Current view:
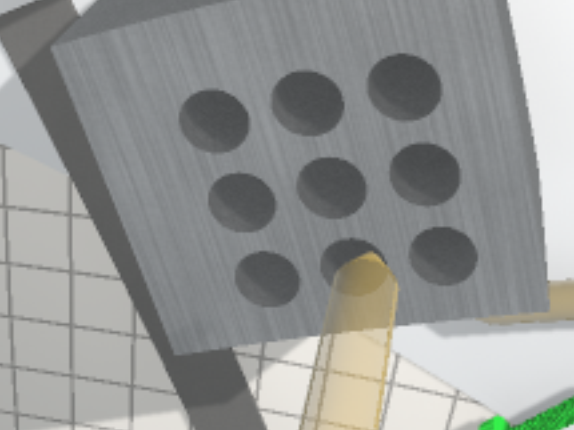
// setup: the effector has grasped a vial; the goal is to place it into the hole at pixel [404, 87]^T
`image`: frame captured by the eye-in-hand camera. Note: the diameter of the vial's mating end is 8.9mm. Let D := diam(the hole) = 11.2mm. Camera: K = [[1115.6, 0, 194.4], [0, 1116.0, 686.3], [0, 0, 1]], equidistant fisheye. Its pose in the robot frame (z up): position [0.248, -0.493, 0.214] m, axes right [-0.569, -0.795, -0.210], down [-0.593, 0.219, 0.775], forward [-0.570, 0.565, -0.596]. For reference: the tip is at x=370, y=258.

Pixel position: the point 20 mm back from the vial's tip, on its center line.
x=356, y=335
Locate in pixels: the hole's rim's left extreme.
x=366, y=81
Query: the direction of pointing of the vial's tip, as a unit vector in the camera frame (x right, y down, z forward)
[0.21, -0.77, 0.60]
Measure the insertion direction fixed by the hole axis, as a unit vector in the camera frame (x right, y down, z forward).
[0.21, -0.77, 0.60]
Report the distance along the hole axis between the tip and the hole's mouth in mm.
22.2 mm
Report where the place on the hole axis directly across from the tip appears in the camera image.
x=394, y=145
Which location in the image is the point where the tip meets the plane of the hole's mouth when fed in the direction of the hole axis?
x=383, y=191
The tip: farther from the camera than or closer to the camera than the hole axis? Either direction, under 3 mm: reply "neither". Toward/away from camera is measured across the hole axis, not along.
Farther
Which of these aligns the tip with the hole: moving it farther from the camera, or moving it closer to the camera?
Closer
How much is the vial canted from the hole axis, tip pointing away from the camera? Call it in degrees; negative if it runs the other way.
0
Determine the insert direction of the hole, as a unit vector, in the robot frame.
[0.00, 0.00, -1.00]
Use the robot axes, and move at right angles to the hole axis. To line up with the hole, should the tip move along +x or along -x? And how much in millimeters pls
13.9 mm +x
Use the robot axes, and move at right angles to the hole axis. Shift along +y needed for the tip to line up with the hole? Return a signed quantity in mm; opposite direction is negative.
-11.7
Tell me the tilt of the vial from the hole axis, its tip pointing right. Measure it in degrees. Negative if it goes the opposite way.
0
